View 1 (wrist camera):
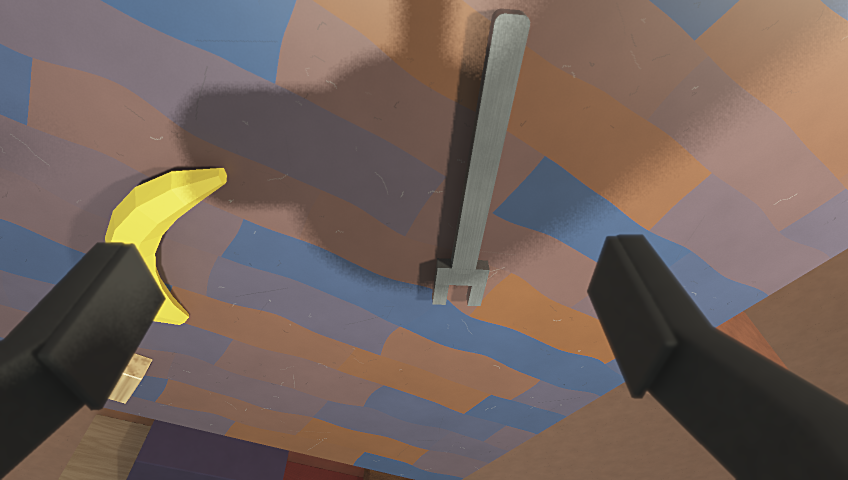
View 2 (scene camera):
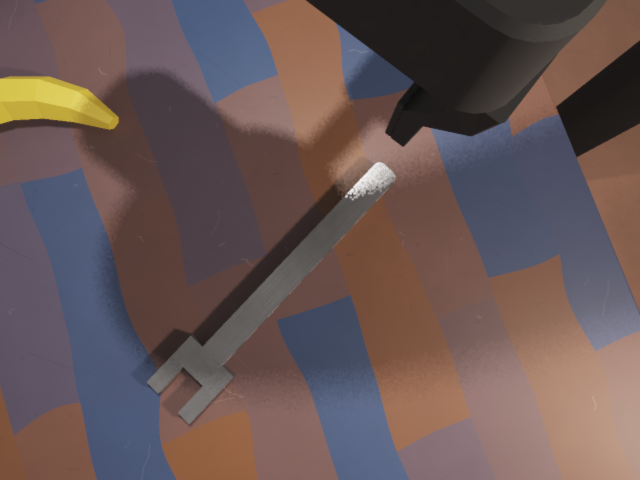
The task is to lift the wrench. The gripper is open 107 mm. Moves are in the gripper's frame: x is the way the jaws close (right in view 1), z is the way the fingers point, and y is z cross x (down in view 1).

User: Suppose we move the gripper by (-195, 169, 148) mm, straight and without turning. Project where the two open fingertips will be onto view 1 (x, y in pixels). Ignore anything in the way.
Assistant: (72, 297) and (215, 295)

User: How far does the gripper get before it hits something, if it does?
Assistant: All the way
